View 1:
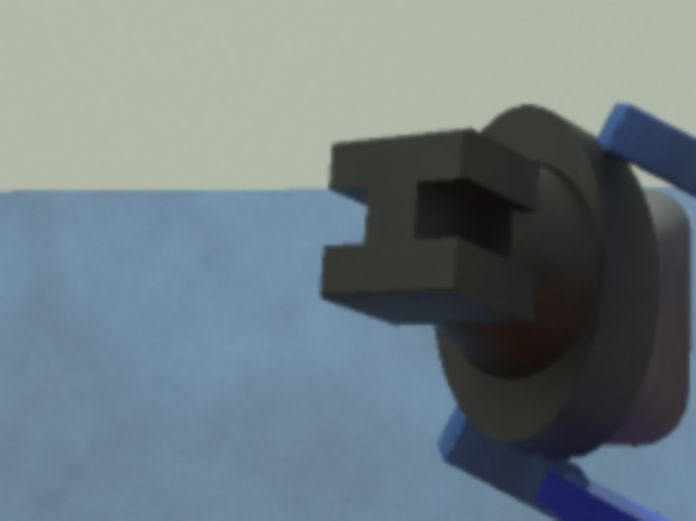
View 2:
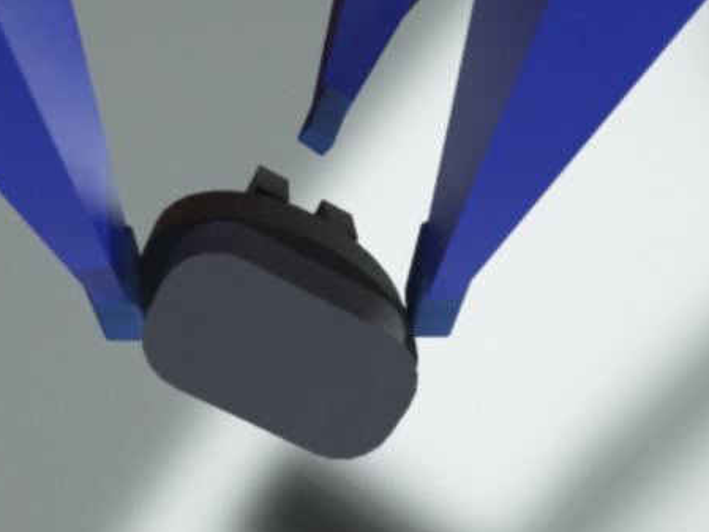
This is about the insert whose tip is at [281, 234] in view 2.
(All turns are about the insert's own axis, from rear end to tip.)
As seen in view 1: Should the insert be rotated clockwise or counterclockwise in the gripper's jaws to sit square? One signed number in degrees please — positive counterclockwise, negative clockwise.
-29
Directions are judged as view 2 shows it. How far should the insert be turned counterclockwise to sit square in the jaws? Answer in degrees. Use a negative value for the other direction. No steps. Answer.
29
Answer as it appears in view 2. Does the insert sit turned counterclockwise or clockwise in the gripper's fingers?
clockwise
